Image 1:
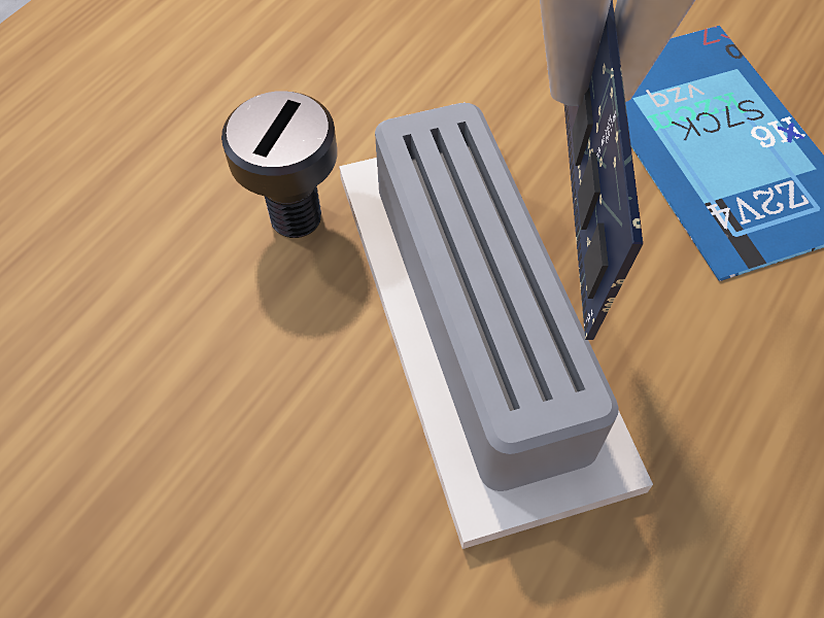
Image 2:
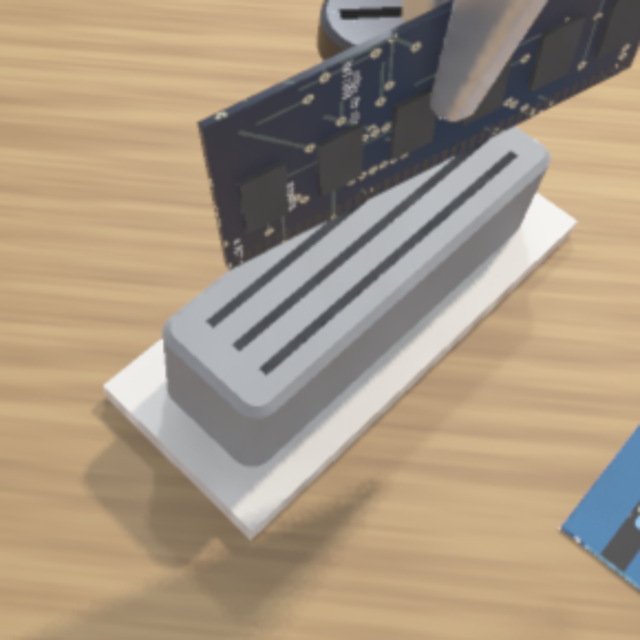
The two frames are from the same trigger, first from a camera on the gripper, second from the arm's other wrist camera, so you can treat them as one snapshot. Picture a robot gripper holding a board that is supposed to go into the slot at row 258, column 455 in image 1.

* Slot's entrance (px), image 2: (345, 213)
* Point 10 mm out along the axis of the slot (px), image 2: (350, 185)
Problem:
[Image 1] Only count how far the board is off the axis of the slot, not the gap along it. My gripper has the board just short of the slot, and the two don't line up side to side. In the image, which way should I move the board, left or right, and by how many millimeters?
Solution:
Left, 22.4 mm
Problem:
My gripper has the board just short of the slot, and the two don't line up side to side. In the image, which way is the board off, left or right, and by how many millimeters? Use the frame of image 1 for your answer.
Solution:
Right, 22.4 mm
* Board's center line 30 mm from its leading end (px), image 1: (599, 50)
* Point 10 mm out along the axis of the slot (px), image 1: (456, 234)
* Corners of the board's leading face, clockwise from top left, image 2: (235, 259), (616, 67), (621, 72), (239, 266)
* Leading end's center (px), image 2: (434, 163)
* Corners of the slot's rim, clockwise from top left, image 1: (403, 139), (412, 137), (518, 403), (508, 406)
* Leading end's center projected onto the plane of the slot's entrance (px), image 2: (396, 288)
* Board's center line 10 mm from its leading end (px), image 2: (439, 127)
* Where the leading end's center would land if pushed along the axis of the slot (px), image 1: (546, 260)
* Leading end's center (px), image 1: (571, 148)
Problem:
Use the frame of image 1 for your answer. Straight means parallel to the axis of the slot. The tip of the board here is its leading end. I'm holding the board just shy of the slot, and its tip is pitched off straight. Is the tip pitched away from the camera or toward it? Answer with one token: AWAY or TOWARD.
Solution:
AWAY
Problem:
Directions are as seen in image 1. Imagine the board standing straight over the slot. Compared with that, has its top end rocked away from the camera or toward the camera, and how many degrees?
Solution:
Toward the camera, 7 degrees.
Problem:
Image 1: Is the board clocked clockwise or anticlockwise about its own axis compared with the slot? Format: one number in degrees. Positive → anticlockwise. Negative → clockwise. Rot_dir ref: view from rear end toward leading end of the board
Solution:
-17
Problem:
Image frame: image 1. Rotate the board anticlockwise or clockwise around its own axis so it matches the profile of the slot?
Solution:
Anticlockwise
